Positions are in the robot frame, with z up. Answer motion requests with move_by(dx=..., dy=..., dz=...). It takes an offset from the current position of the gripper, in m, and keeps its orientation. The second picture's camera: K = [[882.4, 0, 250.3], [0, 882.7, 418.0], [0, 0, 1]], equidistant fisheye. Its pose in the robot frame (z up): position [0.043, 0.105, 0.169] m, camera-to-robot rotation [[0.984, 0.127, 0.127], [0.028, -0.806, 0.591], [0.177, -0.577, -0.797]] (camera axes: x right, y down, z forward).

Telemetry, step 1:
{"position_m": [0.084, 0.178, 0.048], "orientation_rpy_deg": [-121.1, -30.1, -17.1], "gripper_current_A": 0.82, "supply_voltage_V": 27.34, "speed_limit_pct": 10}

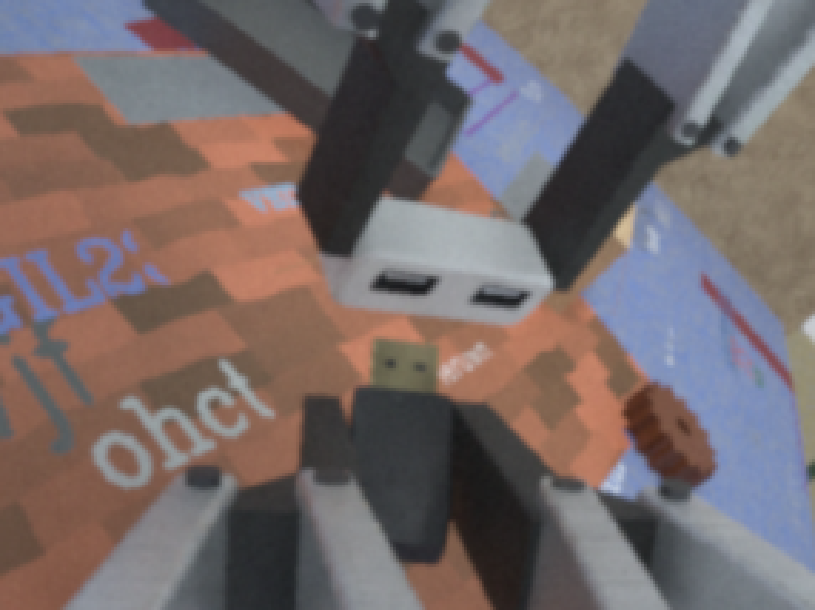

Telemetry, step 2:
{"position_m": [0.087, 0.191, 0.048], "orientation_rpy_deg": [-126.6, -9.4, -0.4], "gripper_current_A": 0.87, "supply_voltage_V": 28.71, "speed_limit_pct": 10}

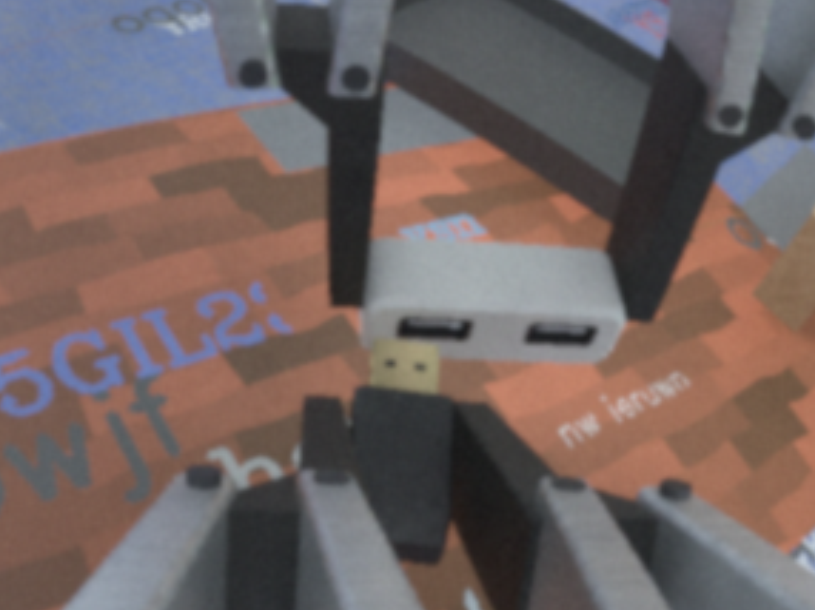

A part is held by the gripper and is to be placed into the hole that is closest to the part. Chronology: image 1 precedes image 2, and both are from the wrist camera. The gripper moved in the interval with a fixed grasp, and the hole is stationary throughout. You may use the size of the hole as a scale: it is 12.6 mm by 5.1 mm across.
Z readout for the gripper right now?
0.048 m

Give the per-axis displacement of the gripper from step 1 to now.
[0.003, 0.013, 0.000]

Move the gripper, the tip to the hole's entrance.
move_by(dx=0.005, dy=0.004, dz=0.002)
